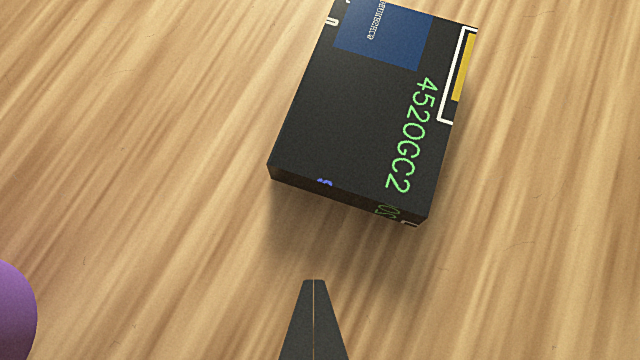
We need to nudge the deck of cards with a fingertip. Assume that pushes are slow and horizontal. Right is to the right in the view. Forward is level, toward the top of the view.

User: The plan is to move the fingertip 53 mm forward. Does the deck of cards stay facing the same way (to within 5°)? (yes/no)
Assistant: no

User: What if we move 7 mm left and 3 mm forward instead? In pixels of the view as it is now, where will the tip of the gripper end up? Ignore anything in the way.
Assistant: [295, 275]

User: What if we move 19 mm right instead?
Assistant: [364, 283]
